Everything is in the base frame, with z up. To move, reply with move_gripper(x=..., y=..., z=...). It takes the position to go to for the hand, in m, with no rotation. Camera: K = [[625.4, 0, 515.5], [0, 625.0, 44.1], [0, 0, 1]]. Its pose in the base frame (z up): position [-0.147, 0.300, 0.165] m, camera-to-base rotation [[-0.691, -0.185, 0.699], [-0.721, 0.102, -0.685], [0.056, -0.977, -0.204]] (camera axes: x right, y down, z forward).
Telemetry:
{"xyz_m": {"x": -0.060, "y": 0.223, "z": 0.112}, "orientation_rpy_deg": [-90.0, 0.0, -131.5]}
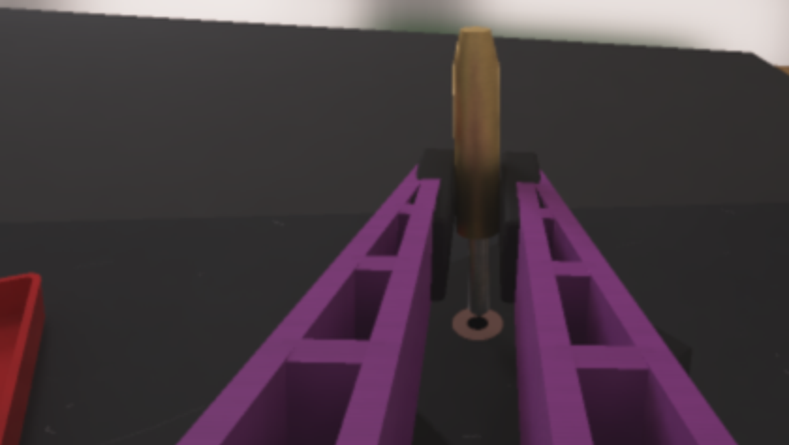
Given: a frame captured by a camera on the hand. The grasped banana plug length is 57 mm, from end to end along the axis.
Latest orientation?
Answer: [-90.0, 0.0, -131.5]
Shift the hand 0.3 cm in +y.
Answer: move_gripper(x=-0.060, y=0.226, z=0.112)
